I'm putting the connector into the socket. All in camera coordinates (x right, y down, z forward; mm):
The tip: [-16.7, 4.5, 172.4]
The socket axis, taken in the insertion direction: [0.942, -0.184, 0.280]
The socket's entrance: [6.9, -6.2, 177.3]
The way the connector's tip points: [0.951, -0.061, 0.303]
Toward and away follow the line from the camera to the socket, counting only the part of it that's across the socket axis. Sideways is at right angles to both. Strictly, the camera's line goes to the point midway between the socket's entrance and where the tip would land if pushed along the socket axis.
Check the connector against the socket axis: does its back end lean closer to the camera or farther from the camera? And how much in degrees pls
closer, 1°
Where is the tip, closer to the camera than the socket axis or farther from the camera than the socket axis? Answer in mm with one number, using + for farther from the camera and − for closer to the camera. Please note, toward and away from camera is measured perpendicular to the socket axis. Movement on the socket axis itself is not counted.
+2.3
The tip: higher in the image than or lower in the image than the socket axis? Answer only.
lower
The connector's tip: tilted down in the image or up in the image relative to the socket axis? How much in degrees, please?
down, 7°
